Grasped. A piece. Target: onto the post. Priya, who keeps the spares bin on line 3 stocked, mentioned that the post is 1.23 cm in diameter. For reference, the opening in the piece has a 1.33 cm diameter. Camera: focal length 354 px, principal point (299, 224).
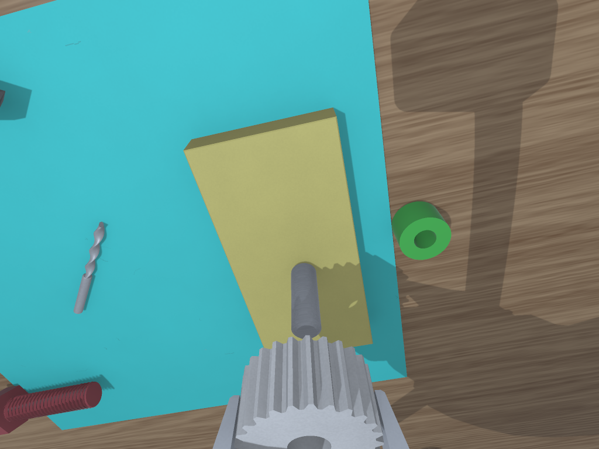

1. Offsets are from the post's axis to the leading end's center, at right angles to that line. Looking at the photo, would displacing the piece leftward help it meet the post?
No
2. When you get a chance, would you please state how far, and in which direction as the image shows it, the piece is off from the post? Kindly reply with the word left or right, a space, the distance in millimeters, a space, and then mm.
left 0.9 mm
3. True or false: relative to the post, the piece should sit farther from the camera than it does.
False
